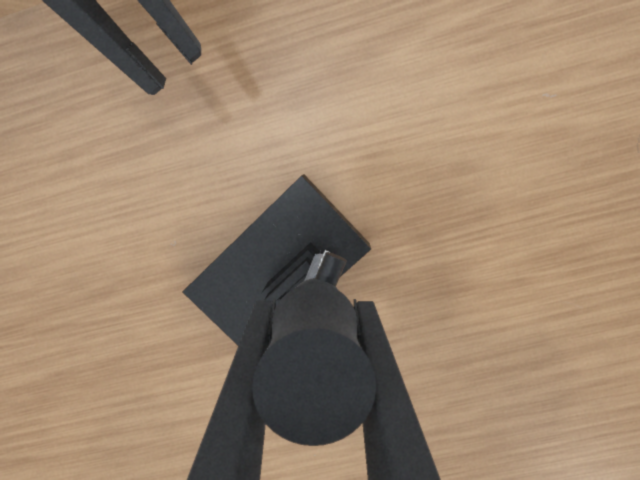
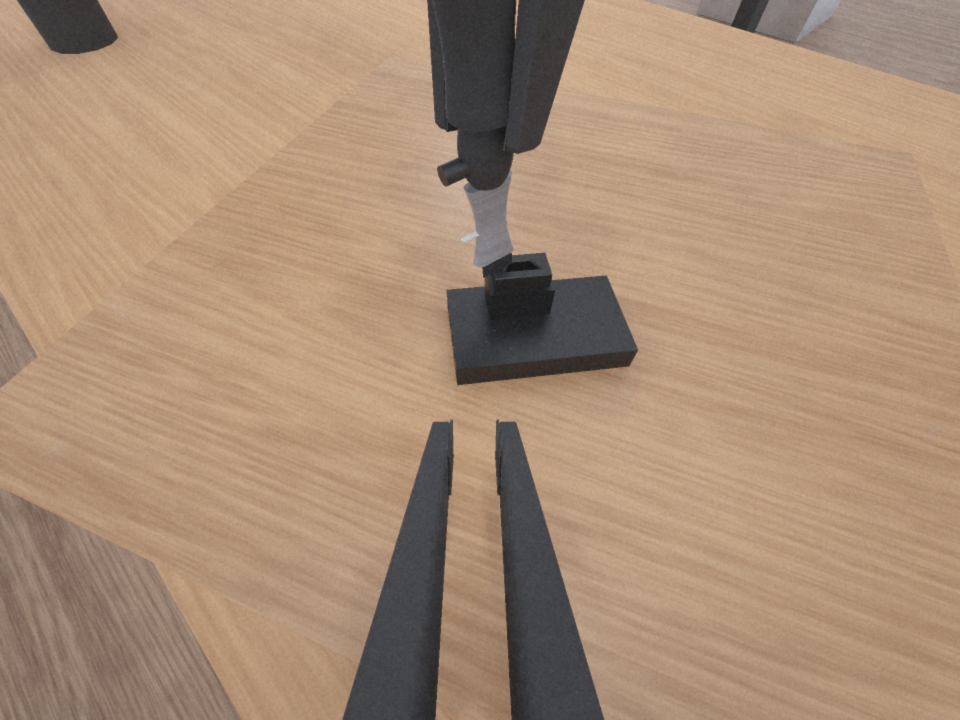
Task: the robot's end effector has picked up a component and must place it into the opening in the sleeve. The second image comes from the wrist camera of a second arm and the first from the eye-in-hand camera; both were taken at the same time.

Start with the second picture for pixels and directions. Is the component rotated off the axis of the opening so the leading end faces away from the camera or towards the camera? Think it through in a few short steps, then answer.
Leading end at [494, 267]
50 mm back along its center line: [486, 154]
If it were straight, that would be at [500, 152]
The difference has a component of 2.5 px towards the camera
At about 1.74 px/mm, that's 2.5 / 1.74 = 1.4 mm
Its rear end leans asin(1.4 / 50) = 2° that way, so its leading end points away from the camera
Answer: away
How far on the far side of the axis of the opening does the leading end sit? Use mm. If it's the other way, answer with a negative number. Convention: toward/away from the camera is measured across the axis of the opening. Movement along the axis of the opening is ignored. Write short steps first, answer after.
The second picture: leading end at [494, 267], opening at [521, 265]
The first picture: leading end at [314, 272], opening at [296, 292]
Let g be the gap along the axis, d the offset away from the second picture's camera, and s the offset to the right in the second picture
s ≈ -11.2 mm
In the second picture it looks -2.1 mm out along the axis: 0.73 g + 0.68 d + 0.03 s = -2.1
In the first picture it looks 4.4 mm across the axis (right is positive): 0.74 d - 0.67 s = 4.4
Solving: g = 1.5 mm, d = -4.2 mm
Answer: -4.2
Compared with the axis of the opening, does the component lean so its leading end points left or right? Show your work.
Leading end at [494, 267]
50 mm back along its center line: [486, 154]
If it were straight, that would be at [500, 152]
The difference has a component of 14.3 px left
At about 3.11 px/mm, that's 14.3 / 3.11 = 4.6 mm
Its rear end leans asin(4.6 / 50) = 5° that way, so its leading end points right
Answer: right
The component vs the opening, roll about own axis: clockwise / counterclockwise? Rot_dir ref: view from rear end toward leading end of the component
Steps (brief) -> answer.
Across its leading end, its midline runs from [481, 274] to [507, 260]
Matched to the opening, that would run from [479, 269] to [509, 265]
So it's rolled about 25° counterclockwise
Answer: counterclockwise
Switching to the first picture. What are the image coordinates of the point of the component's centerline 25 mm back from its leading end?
[314, 287]
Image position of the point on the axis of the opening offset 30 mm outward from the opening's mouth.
[287, 321]
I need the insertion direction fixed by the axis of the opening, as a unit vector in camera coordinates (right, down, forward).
[0.05, -0.21, 0.98]
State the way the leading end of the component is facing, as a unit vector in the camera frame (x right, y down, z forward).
[-0.01, -0.14, 0.99]
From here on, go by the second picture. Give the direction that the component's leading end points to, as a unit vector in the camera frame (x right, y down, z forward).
[0.08, 0.54, 0.84]
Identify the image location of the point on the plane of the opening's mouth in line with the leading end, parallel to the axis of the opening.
[494, 269]
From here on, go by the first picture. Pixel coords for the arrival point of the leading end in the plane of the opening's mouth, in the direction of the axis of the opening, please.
[314, 271]
